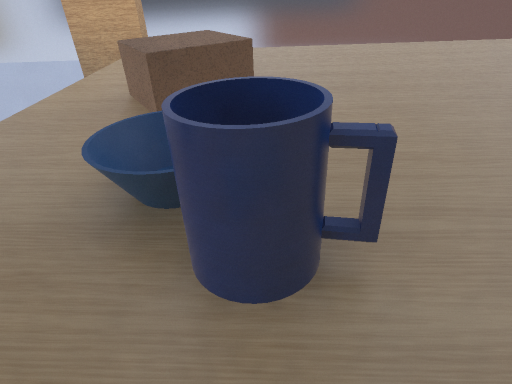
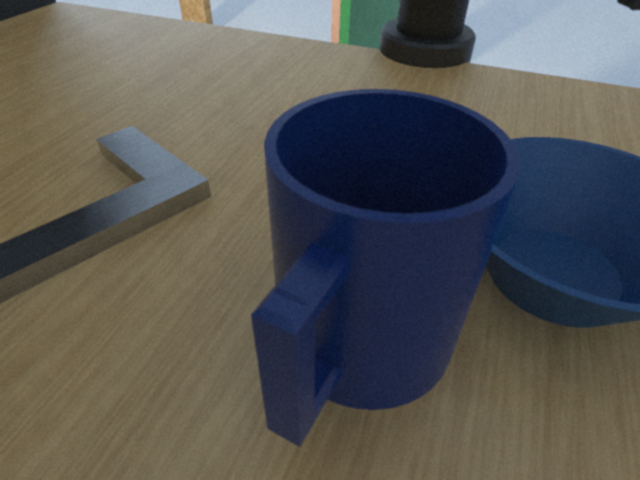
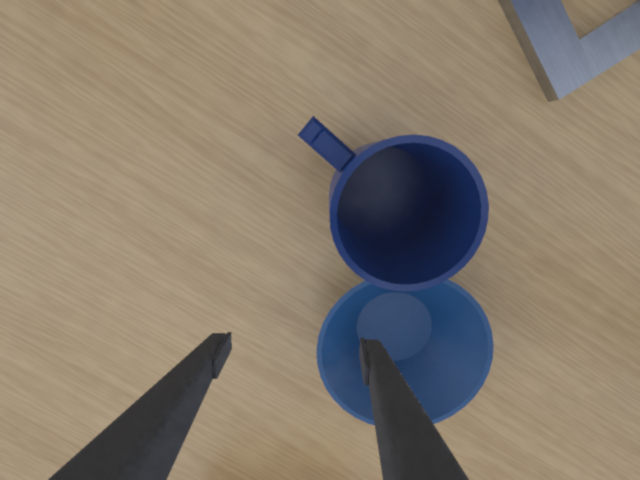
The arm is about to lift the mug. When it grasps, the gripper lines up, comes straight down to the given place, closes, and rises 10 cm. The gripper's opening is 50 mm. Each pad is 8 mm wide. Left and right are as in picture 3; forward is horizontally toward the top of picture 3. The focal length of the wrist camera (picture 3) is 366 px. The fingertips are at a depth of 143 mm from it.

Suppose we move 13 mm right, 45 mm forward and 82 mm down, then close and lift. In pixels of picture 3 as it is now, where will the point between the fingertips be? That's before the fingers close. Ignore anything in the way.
[328, 202]

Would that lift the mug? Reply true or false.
true

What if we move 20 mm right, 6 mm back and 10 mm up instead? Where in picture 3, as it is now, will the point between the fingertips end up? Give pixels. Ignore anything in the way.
[348, 371]

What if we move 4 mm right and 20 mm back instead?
[307, 389]
